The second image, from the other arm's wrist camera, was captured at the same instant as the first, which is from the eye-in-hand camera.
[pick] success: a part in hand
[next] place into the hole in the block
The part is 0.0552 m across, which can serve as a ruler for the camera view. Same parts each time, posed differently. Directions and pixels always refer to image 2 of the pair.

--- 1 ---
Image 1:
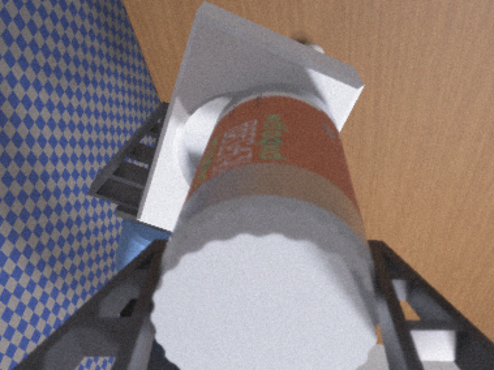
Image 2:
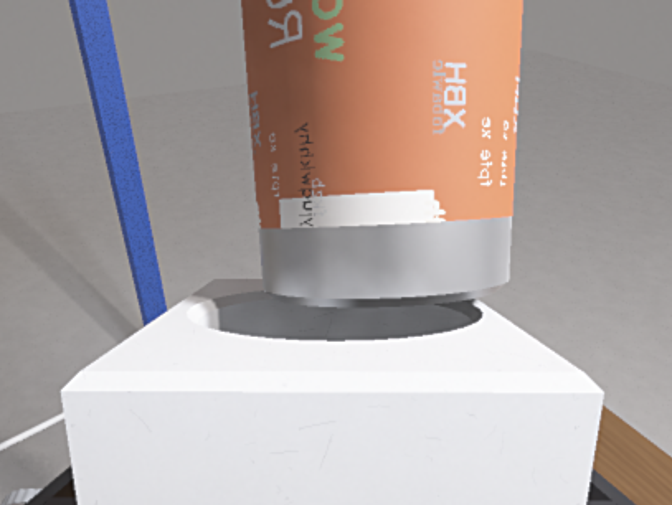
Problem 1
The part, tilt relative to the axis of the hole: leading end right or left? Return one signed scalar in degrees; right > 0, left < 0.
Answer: 2.7
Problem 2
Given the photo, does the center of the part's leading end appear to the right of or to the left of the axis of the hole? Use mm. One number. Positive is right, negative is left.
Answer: 10.7
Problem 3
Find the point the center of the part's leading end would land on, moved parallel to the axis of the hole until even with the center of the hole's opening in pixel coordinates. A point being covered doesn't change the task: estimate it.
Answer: (382, 298)

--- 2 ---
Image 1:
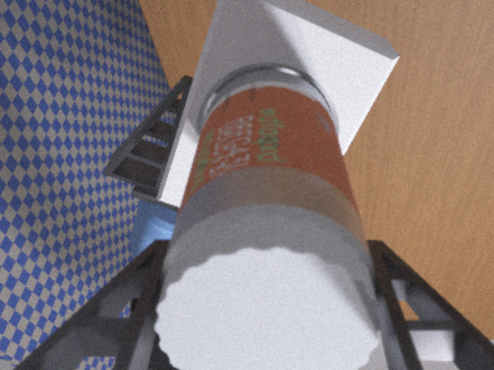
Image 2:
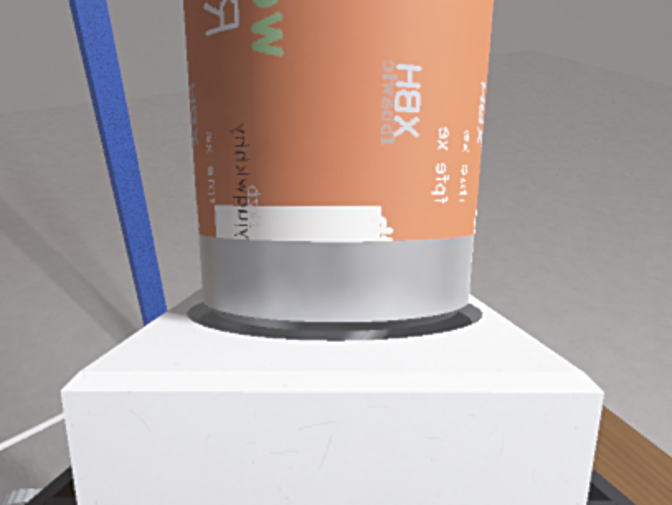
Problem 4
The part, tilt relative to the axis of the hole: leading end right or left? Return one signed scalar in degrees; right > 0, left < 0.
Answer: -0.1
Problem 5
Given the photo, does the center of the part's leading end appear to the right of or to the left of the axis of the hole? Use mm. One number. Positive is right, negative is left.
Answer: 0.1
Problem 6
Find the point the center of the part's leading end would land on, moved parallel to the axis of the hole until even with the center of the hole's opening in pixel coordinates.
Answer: (334, 307)
